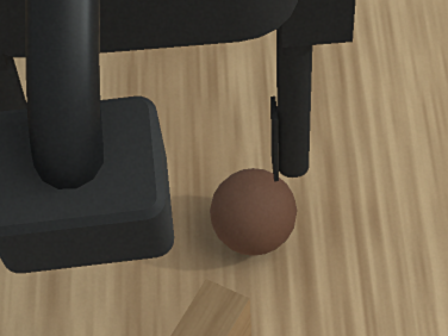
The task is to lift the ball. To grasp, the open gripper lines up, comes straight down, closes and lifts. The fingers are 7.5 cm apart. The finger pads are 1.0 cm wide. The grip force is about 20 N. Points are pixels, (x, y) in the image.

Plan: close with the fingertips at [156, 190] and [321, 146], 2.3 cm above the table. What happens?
It slips out as the fingers close.
